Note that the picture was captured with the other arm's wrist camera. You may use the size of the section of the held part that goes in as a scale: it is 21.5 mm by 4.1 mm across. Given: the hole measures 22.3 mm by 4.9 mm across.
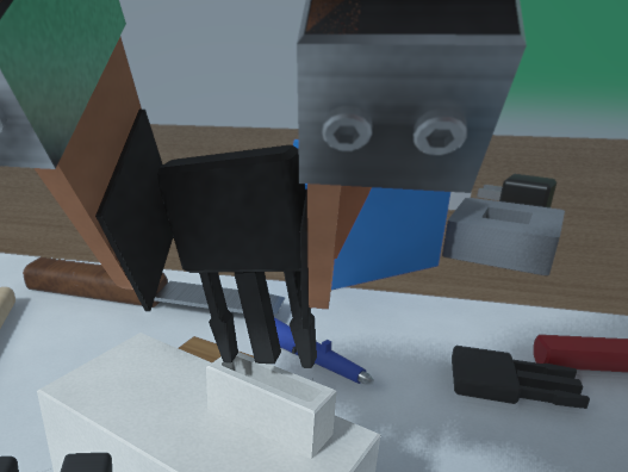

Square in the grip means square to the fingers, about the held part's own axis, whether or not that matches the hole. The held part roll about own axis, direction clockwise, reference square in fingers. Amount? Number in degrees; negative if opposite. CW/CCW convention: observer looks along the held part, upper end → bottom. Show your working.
Across its bottom, its midline runs from (226, 356) to (314, 362)
Square in the fingers, that would run from (223, 361) to (316, 357)
So it's rolled about 10° clockwise
Answer: 10

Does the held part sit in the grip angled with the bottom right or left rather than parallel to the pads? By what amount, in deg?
Right, 12°

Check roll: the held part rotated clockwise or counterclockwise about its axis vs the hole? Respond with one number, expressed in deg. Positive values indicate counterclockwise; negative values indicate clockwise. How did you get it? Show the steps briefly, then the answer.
Across its bottom, its midline runs from (226, 356) to (314, 362)
Matched to the hole, that would run from (231, 350) to (310, 369)
So it's rolled about 14° counterclockwise
Answer: 14

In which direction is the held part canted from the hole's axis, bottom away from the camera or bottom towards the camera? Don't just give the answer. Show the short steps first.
If it were straight, the held part would be seen about 57° from end-on
It's seen about 56° from end-on
Its upper end leans 57 - 56 = 1° towards the camera, so its bottom points away from the camera
Answer: Away
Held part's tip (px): (268, 359)
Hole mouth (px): (269, 377)
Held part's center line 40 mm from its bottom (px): (225, 167)
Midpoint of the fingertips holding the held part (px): (235, 268)
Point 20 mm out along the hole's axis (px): (271, 290)
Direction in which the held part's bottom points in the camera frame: [0.21, 0.87, 0.44]
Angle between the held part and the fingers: 31°
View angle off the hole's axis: 55°
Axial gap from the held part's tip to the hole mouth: 4.4 mm
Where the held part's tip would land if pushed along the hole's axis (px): (268, 377)
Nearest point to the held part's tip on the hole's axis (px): (269, 359)
